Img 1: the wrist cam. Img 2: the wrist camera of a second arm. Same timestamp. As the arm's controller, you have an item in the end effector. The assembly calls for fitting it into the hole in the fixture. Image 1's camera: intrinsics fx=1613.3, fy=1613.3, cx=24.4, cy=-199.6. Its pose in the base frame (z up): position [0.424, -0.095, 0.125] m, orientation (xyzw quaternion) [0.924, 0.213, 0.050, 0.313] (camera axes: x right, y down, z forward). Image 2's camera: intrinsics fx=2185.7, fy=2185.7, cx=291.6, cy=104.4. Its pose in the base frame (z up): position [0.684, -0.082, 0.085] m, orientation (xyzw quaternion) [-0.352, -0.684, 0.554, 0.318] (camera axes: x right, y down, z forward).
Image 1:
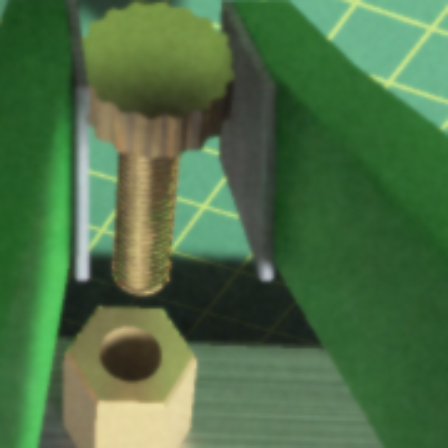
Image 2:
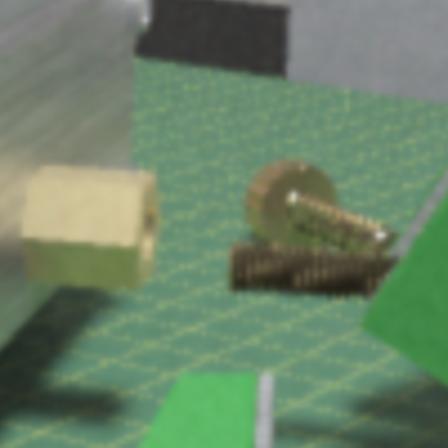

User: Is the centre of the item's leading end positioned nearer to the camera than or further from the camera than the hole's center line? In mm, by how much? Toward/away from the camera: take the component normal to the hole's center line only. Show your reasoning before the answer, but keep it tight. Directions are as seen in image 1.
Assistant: Image 1: tip at (140, 272), hole at (130, 354)
Image 2: tip at (231, 266), hole at (149, 231)
Let g be the gap along the axis, d the offset away from image 1's camera, and s the offset to the right in image 1
s ≈ 0.5 mm
In image 1 it looks 8.0 mm out along the axis: 0.56 g + 0.83 d = 8.0
In image 2 it looks 9.4 mm out along the axis: 0.98 g + 0.03 d - 0.19 s = 9.4
Solving: g = 9.6 mm, d = 3.2 mm
Answer: Further, 3.2 mm
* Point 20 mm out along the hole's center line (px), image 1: (138, 230)
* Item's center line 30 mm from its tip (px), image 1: (155, 67)
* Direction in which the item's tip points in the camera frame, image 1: [0.00, 0.79, 0.61]
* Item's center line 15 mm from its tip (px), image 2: (365, 276)
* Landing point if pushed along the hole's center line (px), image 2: (147, 259)
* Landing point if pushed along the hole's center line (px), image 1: (137, 328)
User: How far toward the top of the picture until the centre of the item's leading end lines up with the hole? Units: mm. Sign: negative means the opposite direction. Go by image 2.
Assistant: 3.1
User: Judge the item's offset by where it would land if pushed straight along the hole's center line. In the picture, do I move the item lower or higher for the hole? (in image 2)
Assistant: Move it higher in the picture.
